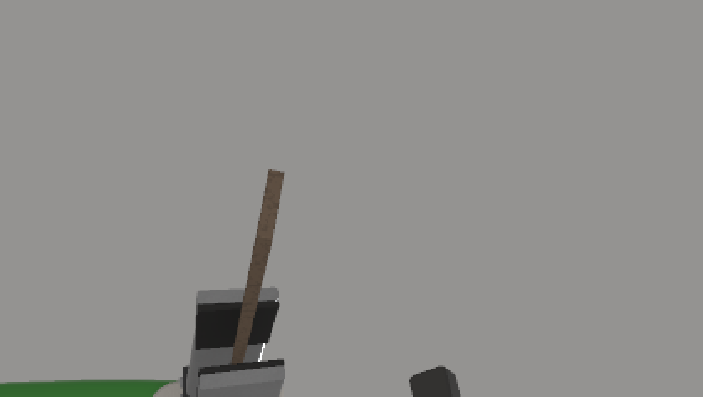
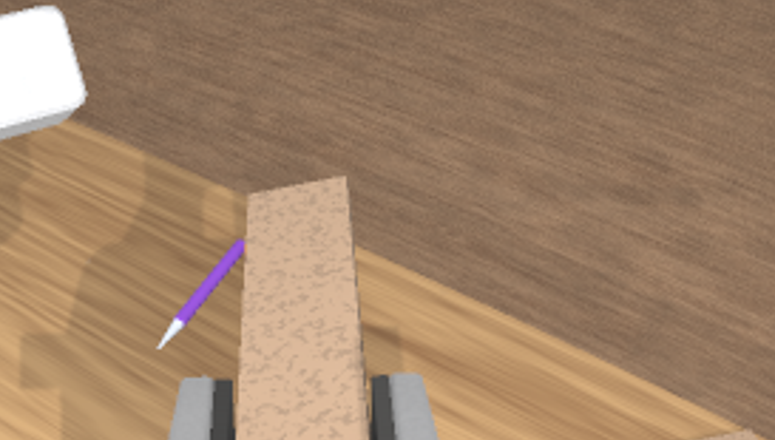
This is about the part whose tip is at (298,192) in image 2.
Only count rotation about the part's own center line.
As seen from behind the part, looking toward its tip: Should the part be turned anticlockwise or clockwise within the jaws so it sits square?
clockwise
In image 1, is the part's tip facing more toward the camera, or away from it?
toward
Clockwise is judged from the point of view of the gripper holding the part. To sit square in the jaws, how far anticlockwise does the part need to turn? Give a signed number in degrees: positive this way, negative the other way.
-11.4
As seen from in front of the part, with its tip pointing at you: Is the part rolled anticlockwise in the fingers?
no
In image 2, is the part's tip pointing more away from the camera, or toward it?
away
